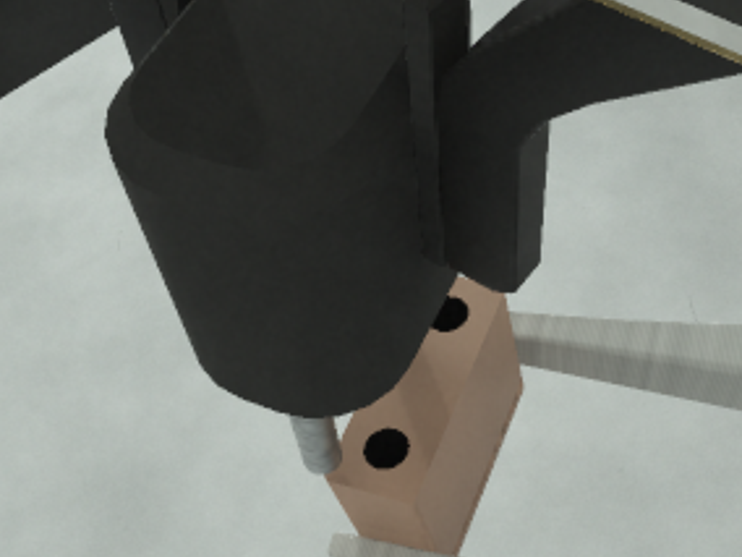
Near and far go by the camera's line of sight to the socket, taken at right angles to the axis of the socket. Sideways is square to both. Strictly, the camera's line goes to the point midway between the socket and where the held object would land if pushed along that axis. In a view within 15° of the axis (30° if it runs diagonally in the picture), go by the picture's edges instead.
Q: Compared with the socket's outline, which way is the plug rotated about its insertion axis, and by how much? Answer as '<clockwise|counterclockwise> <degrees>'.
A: clockwise 1.8

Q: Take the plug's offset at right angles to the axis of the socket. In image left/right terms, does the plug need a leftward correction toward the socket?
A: No

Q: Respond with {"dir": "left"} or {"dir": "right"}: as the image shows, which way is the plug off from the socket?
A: {"dir": "left"}

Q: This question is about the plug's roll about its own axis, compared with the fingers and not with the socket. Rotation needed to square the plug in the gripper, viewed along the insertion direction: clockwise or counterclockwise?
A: Clockwise

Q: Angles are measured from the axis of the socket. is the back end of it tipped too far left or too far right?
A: right
